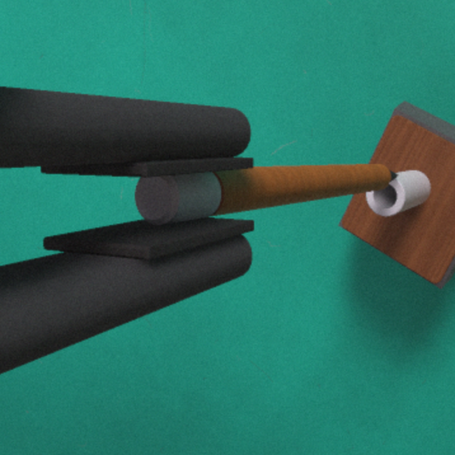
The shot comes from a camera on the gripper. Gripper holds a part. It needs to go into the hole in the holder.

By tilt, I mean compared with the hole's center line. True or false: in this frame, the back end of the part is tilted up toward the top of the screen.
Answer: True
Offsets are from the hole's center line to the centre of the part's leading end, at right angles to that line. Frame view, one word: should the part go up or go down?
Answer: down
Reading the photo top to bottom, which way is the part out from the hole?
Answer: Toward the top
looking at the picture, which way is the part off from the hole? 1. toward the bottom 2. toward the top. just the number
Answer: 2
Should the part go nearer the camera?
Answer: No
